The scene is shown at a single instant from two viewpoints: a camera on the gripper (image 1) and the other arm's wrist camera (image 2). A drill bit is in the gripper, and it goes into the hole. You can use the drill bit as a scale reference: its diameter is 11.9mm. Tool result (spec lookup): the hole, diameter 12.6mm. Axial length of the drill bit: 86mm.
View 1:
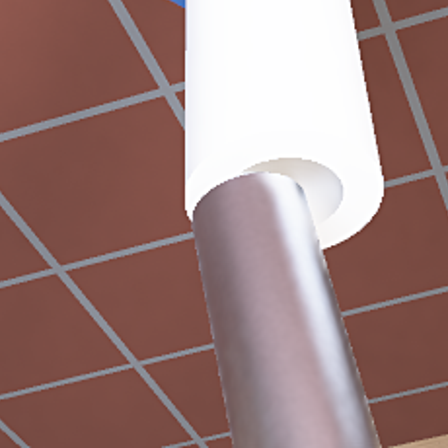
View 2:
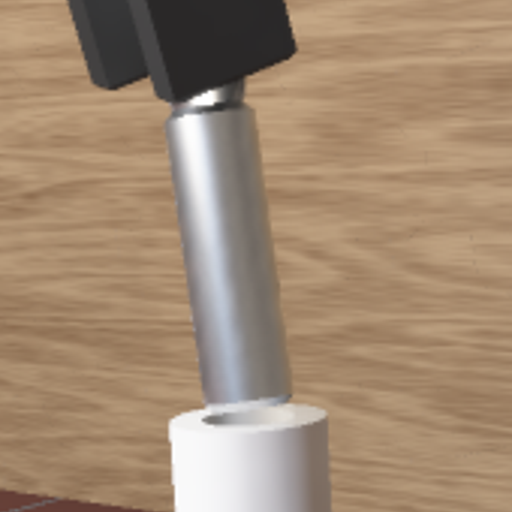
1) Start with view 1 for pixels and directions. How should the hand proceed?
Swing the drill bit's rear end 8° to the left, pivoting on its leading end. Move the drill bit 3.9 mm to the right and 2.0 mm further from the camera. Then guide it straight in.
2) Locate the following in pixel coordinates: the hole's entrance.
(284, 196)
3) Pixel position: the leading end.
(247, 203)
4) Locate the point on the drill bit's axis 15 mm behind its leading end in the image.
(278, 331)
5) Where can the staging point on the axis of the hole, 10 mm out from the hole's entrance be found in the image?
(291, 278)
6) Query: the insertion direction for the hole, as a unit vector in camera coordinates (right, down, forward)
[-0.07, -0.63, 0.77]
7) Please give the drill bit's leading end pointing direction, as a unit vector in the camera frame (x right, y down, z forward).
[-0.22, -0.61, 0.76]
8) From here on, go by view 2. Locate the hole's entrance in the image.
(248, 417)
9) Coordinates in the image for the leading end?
(250, 408)
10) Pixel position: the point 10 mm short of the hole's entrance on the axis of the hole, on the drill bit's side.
(243, 342)
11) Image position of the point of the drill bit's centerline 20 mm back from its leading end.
(229, 255)
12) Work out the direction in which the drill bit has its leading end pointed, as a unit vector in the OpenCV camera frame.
[0.14, 0.98, 0.13]
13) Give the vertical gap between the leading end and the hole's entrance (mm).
2.0 mm
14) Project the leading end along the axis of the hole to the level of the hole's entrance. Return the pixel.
(251, 423)
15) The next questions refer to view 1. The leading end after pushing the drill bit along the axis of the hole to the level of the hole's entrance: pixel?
(246, 187)
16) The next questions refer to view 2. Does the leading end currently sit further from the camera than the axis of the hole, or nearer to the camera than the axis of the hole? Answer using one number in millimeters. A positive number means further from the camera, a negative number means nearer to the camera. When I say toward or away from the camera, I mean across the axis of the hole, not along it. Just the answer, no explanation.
-4.4
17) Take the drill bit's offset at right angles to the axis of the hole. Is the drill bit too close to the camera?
Yes.
